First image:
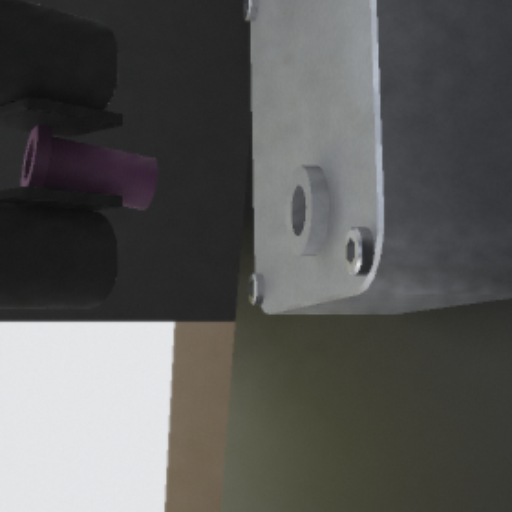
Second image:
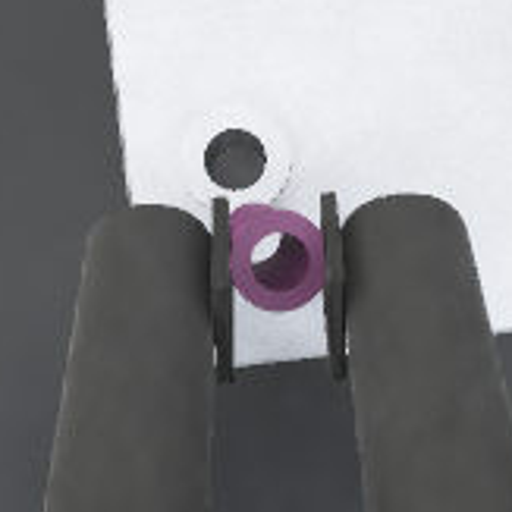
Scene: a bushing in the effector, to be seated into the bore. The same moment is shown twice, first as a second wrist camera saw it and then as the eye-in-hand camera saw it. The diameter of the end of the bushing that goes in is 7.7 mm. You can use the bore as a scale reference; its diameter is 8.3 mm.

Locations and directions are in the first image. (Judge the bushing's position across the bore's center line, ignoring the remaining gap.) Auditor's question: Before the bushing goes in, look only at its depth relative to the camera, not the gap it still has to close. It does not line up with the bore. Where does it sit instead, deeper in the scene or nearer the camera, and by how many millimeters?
Nearer the camera, 11 mm
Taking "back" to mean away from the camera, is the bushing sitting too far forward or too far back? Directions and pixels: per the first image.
too far forward
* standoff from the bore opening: 26 mm
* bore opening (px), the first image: (298, 210)
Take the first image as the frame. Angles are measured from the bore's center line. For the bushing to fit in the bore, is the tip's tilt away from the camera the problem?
Yes
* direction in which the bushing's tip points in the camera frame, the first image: [0.95, 0.16, 0.27]
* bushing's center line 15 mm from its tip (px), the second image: (275, 257)
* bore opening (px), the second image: (235, 159)
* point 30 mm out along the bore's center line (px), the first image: (113, 208)
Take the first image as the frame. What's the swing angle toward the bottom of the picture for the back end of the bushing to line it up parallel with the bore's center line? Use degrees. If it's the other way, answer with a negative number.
+10
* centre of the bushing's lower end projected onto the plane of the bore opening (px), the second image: (257, 245)
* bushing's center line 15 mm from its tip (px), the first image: (48, 163)
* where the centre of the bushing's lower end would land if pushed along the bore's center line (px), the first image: (320, 186)
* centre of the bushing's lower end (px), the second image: (254, 235)
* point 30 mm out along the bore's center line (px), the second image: (226, 131)
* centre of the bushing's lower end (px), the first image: (148, 184)
